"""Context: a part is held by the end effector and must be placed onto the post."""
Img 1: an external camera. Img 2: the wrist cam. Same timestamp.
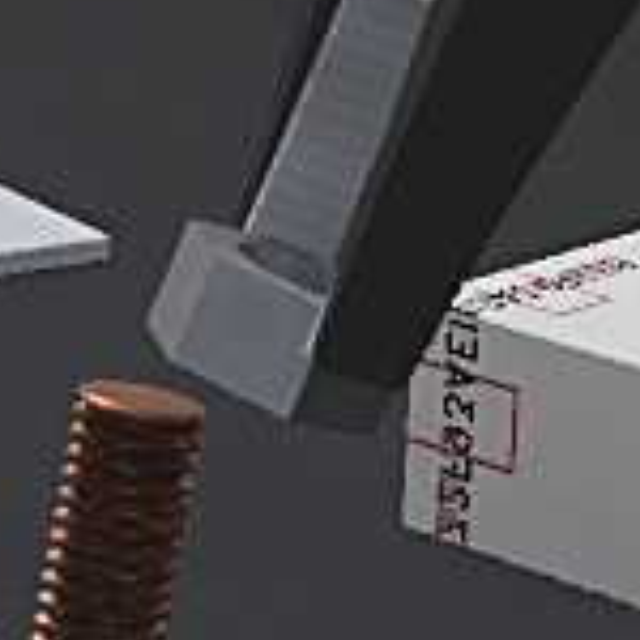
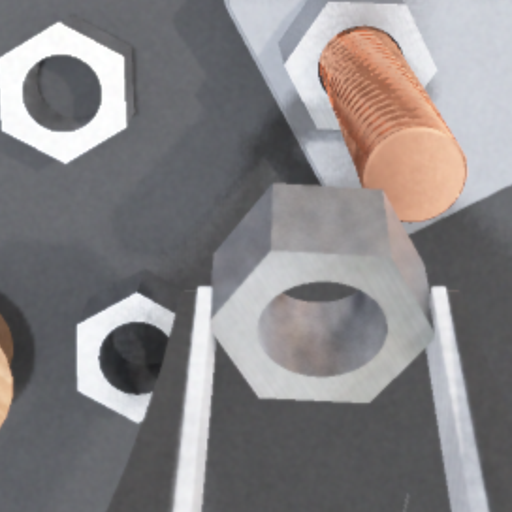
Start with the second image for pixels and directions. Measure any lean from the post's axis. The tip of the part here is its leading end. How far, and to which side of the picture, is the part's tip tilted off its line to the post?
9° to the right

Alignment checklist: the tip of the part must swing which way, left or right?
left

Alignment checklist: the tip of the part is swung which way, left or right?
right

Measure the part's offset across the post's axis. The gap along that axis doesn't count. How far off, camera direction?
3.1 mm too far from the camera.

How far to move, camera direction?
3.1 mm toward the camera.

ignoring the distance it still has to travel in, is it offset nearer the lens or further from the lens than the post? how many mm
further from the lens, 3.1 mm

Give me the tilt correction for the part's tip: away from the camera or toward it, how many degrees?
Away from the camera, 9°

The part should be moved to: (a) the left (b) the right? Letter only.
b

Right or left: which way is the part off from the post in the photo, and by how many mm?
Left, 17.0 mm

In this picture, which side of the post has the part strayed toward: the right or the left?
It has strayed toward the left.
